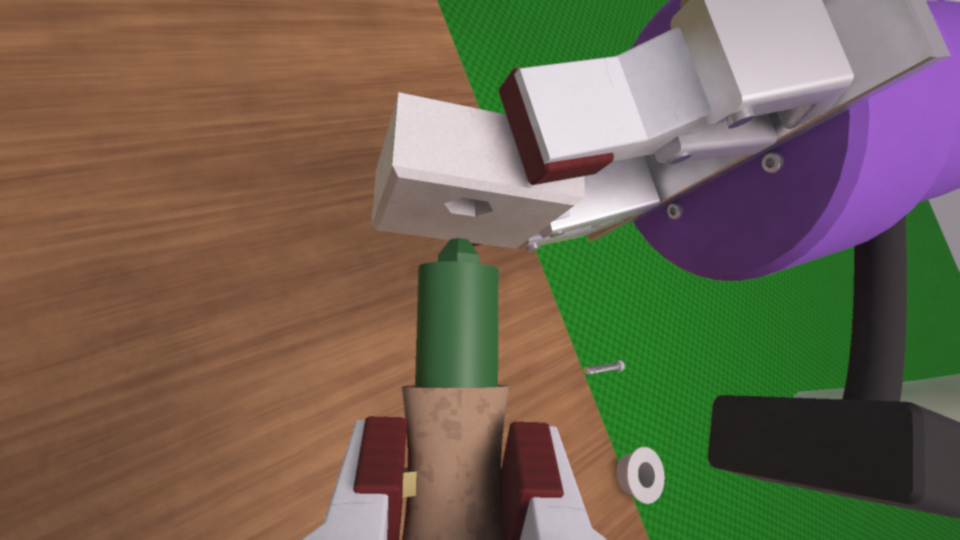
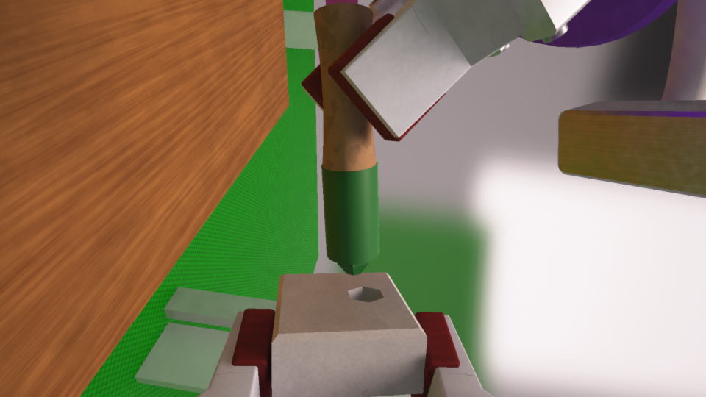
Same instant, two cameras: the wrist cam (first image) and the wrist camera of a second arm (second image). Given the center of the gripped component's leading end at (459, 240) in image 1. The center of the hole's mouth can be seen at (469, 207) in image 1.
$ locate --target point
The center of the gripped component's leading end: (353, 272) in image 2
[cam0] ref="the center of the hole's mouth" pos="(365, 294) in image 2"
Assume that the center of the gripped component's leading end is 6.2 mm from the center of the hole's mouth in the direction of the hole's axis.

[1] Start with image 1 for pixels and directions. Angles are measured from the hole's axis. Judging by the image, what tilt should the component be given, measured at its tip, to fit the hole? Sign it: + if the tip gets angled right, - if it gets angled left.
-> 1.7°
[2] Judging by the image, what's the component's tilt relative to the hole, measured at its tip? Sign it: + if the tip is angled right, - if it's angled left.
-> -1.7°
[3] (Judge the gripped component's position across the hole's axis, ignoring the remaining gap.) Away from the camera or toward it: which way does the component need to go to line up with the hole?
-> toward
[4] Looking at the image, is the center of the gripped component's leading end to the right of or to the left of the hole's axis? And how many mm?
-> left, 1.6 mm
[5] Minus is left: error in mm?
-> -1.6 mm
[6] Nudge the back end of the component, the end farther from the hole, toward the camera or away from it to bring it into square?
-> Toward the camera
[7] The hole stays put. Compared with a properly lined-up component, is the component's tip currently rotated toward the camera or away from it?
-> The tip is rotated 5.2° toward the camera.
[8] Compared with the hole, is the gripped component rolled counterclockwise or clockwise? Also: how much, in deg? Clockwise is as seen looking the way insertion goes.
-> clockwise, 10.4°
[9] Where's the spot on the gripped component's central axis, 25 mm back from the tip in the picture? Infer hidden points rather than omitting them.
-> (457, 361)
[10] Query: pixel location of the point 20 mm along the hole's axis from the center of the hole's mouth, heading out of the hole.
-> (464, 302)
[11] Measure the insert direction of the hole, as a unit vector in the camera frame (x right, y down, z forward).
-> [0.04, -0.97, 0.23]
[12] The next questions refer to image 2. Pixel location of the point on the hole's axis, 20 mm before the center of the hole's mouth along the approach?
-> (368, 223)
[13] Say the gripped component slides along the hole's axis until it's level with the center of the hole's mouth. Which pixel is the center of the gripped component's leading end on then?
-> (353, 293)
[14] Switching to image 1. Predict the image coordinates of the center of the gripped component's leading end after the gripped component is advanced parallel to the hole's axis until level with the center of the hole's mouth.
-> (460, 212)
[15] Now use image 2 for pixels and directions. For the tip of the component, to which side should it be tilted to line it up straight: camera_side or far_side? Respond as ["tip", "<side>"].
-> ["tip", "camera_side"]
